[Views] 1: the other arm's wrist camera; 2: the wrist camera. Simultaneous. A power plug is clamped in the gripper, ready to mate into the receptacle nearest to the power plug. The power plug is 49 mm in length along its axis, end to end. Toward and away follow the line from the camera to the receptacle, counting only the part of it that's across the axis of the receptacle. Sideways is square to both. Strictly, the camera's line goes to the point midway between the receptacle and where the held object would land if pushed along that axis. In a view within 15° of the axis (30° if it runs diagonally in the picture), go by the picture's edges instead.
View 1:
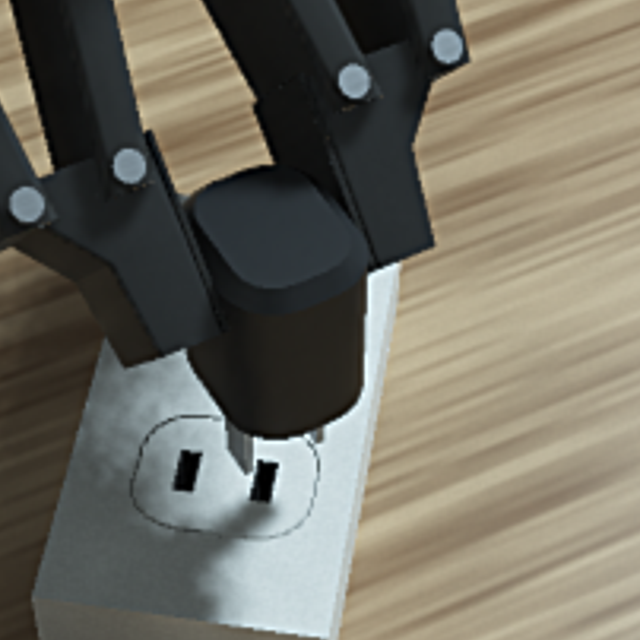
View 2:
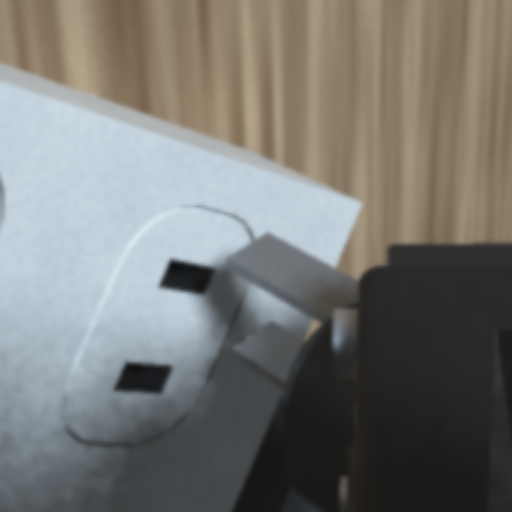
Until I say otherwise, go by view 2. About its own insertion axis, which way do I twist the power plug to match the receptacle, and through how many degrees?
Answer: Clockwise, through 38 degrees.
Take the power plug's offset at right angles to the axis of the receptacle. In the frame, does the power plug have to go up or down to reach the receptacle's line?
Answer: It has to go down in the frame.
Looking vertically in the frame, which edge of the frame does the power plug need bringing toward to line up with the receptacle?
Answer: The bottom edge
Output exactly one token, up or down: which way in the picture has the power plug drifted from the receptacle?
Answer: up
